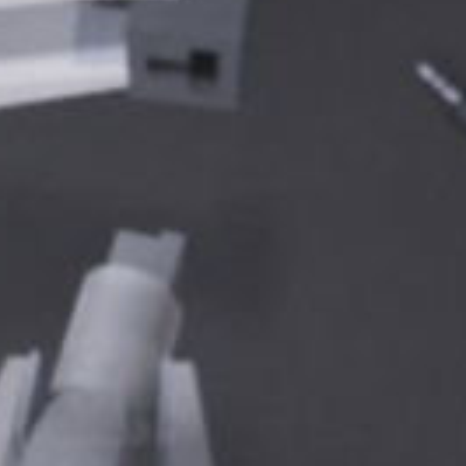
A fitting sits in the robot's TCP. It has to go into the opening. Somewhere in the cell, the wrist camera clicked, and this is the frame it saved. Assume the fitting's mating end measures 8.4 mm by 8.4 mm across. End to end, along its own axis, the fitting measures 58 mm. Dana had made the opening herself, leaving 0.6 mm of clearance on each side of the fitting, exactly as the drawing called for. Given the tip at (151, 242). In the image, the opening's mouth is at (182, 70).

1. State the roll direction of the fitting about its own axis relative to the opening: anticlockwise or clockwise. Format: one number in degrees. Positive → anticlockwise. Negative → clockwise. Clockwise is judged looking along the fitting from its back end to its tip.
0.0
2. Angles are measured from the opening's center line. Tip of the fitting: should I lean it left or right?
Left.
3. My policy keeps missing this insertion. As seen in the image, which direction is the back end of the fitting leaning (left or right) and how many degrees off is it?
Left, 6.4 degrees
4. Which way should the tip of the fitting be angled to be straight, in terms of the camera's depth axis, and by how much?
Away from the camera, 3.3°
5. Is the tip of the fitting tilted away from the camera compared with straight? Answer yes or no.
no
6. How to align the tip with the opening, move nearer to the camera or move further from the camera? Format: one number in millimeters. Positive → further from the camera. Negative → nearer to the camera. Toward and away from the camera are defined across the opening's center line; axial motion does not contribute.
-4.4
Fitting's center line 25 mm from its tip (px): (95, 430)
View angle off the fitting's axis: 65.6°
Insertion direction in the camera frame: [0.13, -0.90, 0.43]
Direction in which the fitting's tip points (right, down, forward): [0.25, -0.89, 0.38]
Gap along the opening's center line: 23.5 mm
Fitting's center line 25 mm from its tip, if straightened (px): (119, 432)
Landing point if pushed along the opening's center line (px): (178, 89)
